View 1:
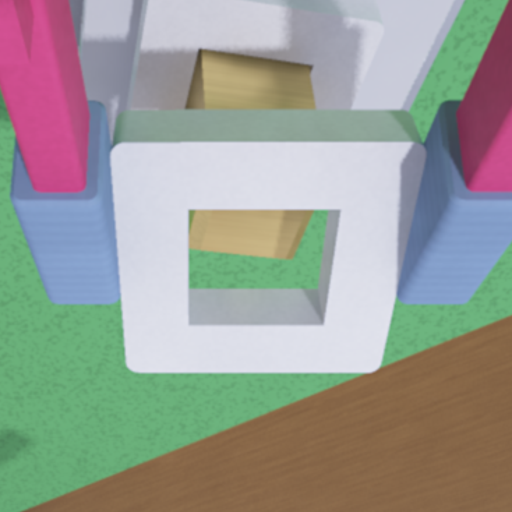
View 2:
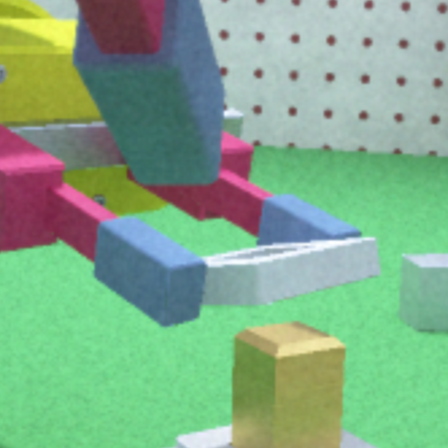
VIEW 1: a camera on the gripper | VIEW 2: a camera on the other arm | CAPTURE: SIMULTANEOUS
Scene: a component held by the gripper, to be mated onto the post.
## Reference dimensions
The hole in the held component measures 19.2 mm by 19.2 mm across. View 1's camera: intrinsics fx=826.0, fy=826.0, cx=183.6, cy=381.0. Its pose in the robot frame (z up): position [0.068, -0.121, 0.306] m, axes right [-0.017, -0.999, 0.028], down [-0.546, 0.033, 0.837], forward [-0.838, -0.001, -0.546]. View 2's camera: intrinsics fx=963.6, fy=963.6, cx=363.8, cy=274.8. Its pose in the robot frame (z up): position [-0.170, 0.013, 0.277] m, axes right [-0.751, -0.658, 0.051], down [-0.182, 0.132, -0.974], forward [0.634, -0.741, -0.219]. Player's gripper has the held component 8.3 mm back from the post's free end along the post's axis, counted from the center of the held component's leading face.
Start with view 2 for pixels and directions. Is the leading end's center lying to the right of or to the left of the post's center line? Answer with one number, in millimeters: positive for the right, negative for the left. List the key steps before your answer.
Leading end at [267, 290], post at [289, 332]
Gap along the axis ≈ 8.3 mm
Pushed straight on, it lands at [266, 326]
Its miss has a component of 23.0 px to the left
Scale that way ≈ 4.48 px/mm
Offset = 23.0 / 4.48 = 5.1 mm
Final answer: -5.1

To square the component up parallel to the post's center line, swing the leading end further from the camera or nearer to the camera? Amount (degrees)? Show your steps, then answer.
If it were straight, the component would be seen about 76° from end-on
It's seen about 84° from end-on
Its rear end leans 84 - 76 = 8° further from the camera, so its leading end points nearer to the camera
Final answer: Further, 8 degrees

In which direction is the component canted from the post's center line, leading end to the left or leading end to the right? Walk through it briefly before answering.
Leading end at [267, 290]
10 mm back along its center line: [261, 246]
If it were straight, that would be at [268, 247]
The difference has a component of 7.8 px to the left
At about 4.52 px/mm, that's 7.8 / 4.52 = 1.7 mm
Its rear end leans asin(1.7 / 10) = 10° that way, so its leading end points to the right
Final answer: Right

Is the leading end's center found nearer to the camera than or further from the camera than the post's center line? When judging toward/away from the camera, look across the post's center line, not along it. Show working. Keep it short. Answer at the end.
View 2: leading end at [267, 290], post at [289, 332]
View 1: leading end at [256, 234], post at [254, 224]
Let g be the gap along the axis, d the offset away from view 2's camera, and s the offset to the right in view 2
s ≈ -5.1 mm
In view 2 it looks 9.2 mm out along the axis: 0.96 g + 0.28 d = 9.2
In view 1 it looks 0.1 mm across the axis (right is positive): 0.78 d + 0.62 s = 0.1
Solving: g = 8.4 mm, d = 4.2 mm
Final answer: Further

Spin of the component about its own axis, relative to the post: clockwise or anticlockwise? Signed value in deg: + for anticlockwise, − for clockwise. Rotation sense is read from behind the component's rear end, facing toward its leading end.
11

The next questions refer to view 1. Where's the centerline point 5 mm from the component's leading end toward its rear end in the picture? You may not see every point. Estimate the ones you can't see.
[258, 255]

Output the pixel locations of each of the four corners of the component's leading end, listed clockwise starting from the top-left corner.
[114, 108], [415, 108], [370, 334], [130, 334]

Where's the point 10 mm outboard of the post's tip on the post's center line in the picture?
[259, 274]

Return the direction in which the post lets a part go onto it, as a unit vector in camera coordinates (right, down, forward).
[-0.03, -0.84, 0.55]

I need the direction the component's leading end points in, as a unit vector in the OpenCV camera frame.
[0.01, -0.70, 0.71]

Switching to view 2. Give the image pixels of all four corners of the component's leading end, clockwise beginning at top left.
[149, 307], [272, 278], [384, 274], [260, 306]

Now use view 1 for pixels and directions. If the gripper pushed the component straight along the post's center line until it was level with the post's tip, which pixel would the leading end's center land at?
[252, 192]

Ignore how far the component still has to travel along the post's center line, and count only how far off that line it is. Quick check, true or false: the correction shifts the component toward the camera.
False
